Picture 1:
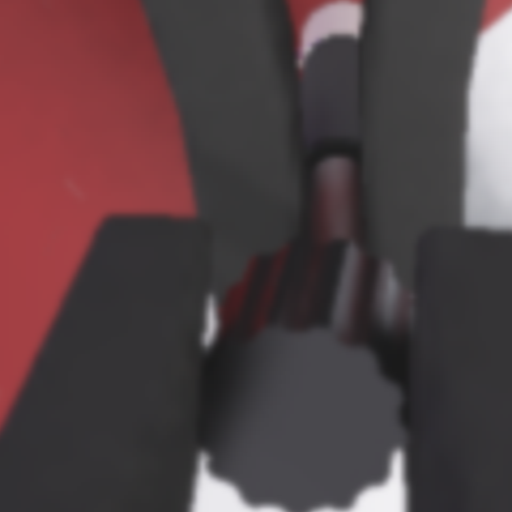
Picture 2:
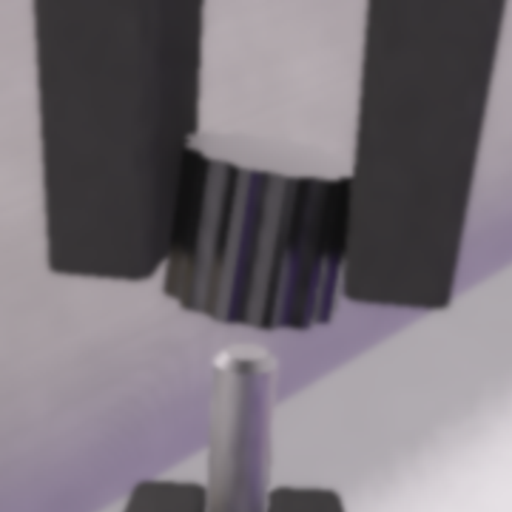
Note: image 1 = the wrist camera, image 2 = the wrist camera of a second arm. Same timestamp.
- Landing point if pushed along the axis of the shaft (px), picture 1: [323, 268]
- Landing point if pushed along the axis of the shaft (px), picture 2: [244, 397]
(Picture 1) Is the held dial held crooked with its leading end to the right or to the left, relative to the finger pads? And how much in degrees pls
Right, 6°
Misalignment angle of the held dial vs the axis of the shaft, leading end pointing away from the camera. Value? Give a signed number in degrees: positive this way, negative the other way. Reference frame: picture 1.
-1
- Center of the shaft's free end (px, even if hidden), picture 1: [331, 385]
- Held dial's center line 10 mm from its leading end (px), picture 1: [303, 398]
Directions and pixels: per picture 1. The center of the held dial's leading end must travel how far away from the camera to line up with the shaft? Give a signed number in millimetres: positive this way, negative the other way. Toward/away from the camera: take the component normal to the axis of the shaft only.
10.9
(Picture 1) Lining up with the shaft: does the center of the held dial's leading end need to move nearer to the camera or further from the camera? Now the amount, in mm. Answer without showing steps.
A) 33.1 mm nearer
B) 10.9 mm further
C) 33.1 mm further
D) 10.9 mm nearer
B
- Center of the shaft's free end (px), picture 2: [246, 351]
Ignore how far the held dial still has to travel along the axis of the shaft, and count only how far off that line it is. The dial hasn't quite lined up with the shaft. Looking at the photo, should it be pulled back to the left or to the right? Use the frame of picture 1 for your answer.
It should be pulled back to the right.
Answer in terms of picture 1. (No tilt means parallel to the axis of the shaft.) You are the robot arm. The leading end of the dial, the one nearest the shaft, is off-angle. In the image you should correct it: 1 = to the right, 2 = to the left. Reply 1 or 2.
2
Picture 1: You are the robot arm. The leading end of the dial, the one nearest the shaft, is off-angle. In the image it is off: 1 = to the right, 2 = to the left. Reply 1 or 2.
1
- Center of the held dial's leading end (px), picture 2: [250, 297]
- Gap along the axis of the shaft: 9.5 mm
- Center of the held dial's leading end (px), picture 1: [320, 326]
